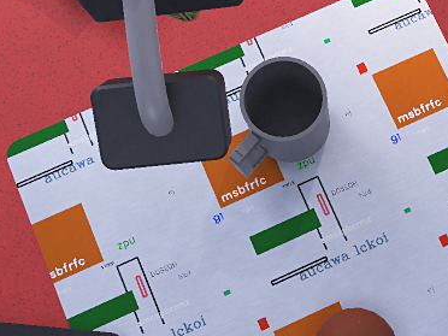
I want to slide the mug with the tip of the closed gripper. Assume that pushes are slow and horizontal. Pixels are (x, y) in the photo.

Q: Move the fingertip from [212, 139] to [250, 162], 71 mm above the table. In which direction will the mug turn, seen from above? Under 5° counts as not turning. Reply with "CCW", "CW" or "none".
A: CCW
